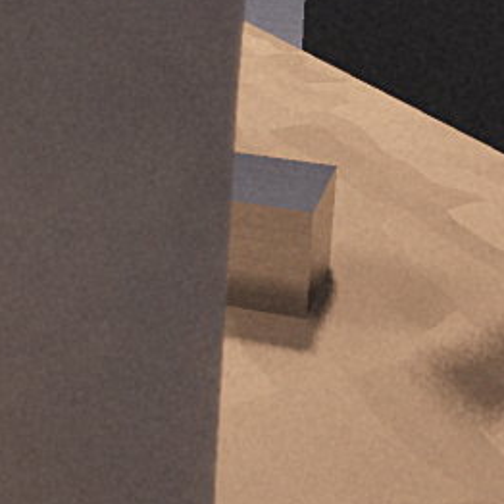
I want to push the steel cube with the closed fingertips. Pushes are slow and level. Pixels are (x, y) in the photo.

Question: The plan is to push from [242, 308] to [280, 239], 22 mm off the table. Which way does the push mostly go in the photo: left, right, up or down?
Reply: up

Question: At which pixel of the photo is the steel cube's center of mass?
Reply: [266, 231]

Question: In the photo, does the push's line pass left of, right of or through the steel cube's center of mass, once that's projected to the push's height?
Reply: Right of it

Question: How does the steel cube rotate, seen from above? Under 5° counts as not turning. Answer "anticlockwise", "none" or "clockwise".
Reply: anticlockwise
